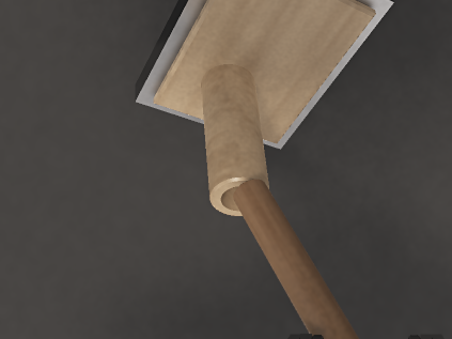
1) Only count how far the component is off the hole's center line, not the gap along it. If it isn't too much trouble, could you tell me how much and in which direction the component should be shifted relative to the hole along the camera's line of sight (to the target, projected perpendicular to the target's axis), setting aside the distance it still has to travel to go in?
4.2 mm away from the camera

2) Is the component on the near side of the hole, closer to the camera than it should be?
Yes

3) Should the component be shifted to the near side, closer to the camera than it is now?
No

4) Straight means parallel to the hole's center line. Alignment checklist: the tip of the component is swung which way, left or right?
left

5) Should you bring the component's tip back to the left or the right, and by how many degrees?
The right, 19°

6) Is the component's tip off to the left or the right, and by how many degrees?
The left, 19°

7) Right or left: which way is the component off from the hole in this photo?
It's off to the right.

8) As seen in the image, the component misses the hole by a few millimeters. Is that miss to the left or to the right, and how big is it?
To the right, 1.5 mm
